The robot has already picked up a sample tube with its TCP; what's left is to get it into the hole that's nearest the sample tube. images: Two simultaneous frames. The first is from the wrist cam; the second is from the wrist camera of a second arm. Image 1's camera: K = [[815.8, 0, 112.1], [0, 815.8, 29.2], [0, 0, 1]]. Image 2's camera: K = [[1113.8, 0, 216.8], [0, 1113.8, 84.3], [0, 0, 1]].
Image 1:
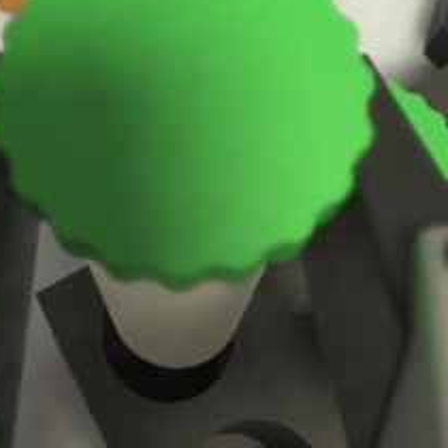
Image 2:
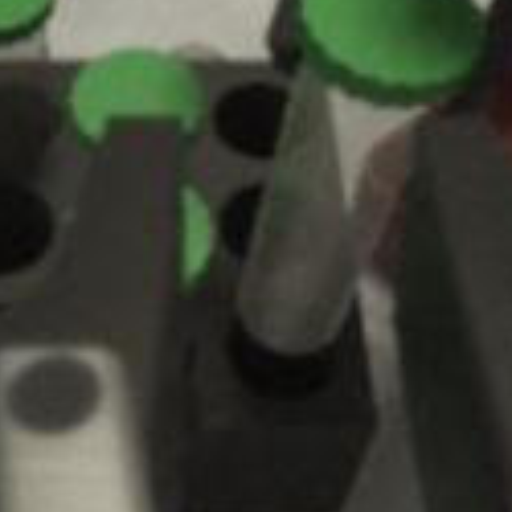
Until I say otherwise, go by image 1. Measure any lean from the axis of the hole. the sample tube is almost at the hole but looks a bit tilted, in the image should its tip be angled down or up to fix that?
its tip should be angled down.
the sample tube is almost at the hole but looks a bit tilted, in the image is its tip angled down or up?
its tip is angled up.
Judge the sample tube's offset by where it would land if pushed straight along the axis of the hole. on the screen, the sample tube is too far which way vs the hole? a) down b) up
b
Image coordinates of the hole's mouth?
(167, 330)
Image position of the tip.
(174, 297)
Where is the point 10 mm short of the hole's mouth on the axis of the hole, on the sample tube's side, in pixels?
(170, 321)
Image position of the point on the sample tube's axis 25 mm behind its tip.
(175, 270)
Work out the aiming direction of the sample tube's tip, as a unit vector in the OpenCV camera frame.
[0.06, 0.47, 0.88]
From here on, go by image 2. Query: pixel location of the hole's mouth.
(282, 347)
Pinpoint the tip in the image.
(289, 306)
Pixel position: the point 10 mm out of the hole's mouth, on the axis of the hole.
(286, 328)
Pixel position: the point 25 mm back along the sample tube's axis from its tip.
(309, 250)
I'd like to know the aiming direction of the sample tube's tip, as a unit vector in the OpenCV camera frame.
[-0.12, 0.63, 0.76]
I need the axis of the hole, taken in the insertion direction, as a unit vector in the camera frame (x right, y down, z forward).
[-0.06, 0.63, 0.77]
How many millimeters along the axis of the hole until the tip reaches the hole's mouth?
24.3 mm
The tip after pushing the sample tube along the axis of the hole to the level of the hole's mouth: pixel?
(278, 353)
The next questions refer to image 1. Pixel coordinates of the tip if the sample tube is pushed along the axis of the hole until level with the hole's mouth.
(168, 321)
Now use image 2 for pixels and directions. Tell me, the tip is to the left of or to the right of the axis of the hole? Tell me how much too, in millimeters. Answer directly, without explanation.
left, 0.6 mm
